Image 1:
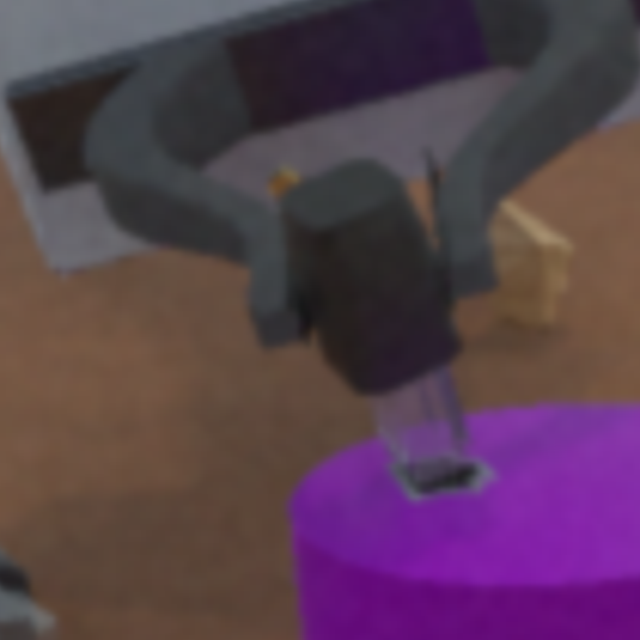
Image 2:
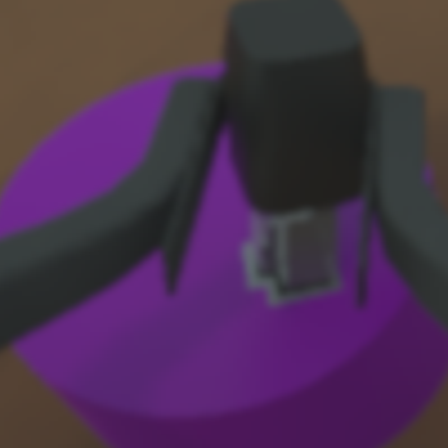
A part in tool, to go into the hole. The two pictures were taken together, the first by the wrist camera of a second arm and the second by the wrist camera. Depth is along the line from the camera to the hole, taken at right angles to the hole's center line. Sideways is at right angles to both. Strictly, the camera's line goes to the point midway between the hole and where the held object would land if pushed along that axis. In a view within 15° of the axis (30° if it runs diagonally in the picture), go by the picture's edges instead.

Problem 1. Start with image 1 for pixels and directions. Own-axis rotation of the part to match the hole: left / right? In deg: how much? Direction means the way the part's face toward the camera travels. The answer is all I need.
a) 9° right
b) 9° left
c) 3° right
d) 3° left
b

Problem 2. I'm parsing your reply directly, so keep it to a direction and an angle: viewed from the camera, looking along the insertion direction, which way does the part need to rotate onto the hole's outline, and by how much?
clockwise 9°

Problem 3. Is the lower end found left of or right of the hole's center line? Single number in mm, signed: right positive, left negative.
-0.8

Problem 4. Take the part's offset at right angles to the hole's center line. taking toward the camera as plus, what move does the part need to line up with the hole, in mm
+1.3 mm

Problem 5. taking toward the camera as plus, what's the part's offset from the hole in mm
-1.3 mm

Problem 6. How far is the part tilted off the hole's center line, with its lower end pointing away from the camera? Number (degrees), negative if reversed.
+13

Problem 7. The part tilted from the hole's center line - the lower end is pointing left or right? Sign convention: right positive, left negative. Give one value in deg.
+11

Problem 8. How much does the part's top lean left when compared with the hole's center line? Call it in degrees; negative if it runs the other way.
+11
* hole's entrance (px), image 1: (434, 476)
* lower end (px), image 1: (426, 458)
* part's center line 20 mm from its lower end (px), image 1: (382, 322)
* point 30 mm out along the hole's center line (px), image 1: (415, 239)
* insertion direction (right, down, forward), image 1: [0.09, 0.95, 0.31]
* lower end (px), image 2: (299, 255)
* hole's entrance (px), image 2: (297, 254)
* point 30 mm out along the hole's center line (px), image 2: (235, 122)
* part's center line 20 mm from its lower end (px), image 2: (296, 143)
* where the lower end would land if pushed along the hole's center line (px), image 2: (303, 262)
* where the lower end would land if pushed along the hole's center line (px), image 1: (427, 472)

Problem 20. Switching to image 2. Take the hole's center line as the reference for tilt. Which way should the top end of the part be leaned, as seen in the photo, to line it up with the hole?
Left
